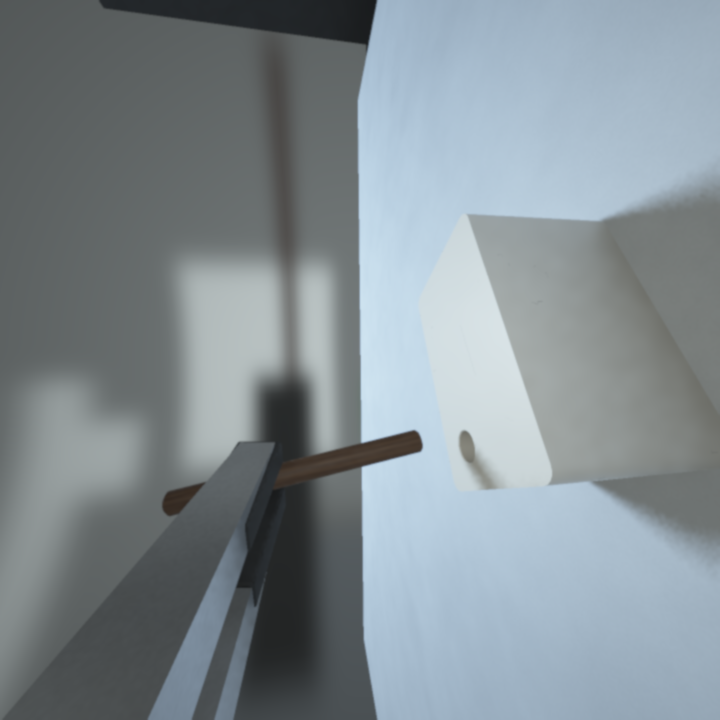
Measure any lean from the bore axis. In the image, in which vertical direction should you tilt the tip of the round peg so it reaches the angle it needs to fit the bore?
Down
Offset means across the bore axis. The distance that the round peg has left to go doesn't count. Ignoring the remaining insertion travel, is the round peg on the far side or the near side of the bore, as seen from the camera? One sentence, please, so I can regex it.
It is on the far side.
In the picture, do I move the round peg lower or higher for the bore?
Move it lower in the picture.
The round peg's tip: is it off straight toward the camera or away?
Toward, by 6°.
